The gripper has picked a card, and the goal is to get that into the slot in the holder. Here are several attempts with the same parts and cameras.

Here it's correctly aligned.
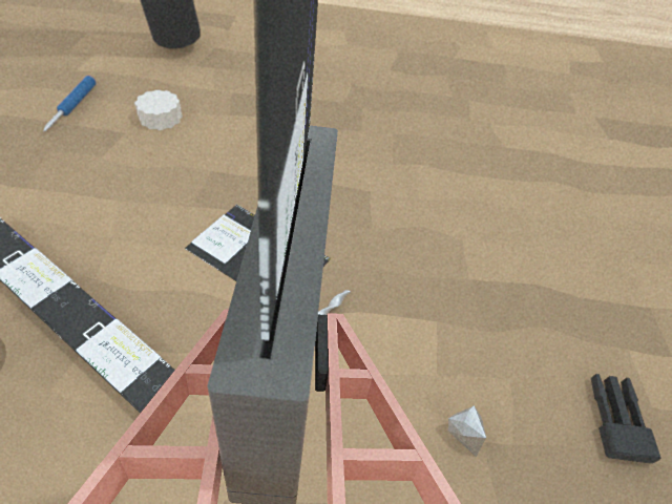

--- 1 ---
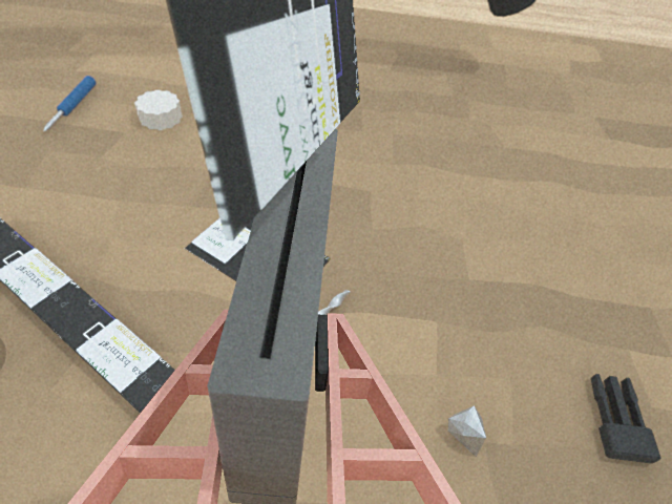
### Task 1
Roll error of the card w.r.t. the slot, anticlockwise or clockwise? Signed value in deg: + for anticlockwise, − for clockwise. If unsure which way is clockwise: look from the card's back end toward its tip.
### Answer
-13
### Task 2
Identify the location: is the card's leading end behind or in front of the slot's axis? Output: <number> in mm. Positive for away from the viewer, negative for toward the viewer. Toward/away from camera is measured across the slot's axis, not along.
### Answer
-2
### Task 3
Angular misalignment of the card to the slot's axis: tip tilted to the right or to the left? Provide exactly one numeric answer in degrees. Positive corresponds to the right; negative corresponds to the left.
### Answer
11

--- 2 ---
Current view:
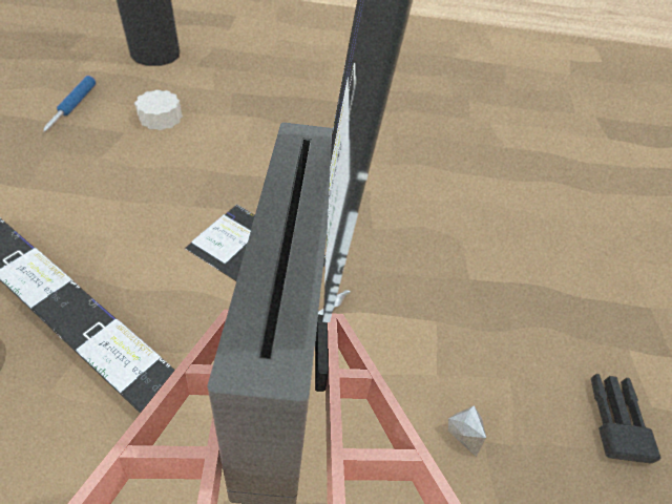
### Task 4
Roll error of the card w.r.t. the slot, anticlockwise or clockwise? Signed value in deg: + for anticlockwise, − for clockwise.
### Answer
2
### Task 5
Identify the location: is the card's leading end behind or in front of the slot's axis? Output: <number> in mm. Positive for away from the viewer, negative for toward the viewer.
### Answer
2
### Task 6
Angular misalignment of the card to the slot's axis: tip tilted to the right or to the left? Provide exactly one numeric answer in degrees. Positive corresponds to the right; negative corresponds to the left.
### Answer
-4

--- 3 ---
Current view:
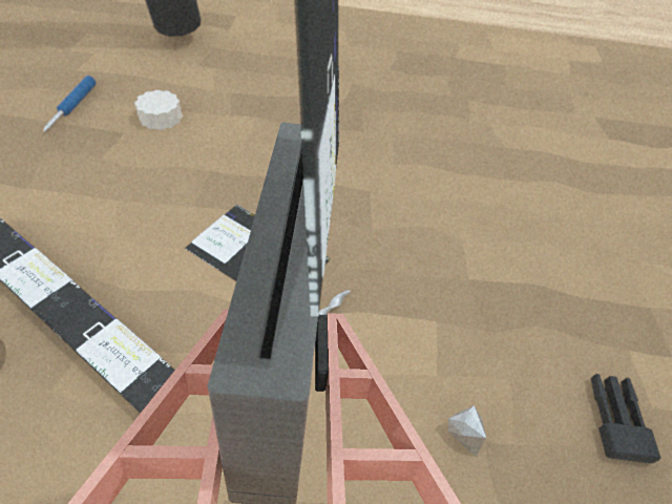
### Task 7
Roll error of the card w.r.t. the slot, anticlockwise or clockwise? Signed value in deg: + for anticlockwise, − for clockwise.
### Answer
0
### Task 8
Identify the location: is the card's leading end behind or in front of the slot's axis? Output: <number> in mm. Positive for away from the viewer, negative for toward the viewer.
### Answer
-1
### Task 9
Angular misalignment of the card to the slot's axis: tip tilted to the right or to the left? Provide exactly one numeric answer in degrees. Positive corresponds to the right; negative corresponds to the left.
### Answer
6

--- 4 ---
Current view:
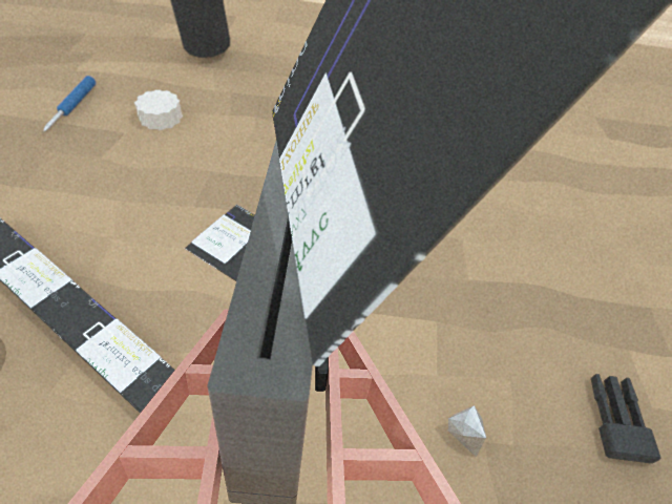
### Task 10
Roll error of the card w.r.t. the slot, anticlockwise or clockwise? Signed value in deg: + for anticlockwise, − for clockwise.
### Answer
15
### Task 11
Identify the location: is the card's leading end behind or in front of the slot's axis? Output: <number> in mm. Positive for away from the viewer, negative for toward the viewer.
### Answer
-4
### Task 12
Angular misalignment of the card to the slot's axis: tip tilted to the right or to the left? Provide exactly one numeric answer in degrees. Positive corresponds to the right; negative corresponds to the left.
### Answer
-23

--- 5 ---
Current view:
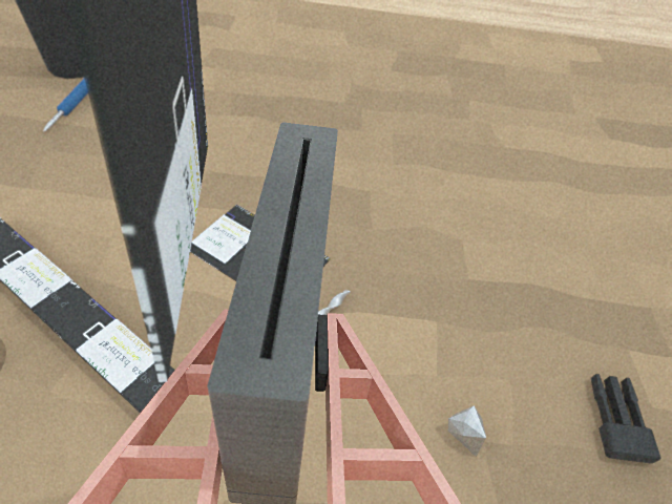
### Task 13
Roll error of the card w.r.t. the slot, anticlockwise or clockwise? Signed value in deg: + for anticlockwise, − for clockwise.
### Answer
10
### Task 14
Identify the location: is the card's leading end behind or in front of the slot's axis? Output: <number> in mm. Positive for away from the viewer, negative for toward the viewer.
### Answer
-5
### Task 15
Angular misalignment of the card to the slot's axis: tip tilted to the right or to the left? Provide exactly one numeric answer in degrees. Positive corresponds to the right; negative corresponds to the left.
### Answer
-1
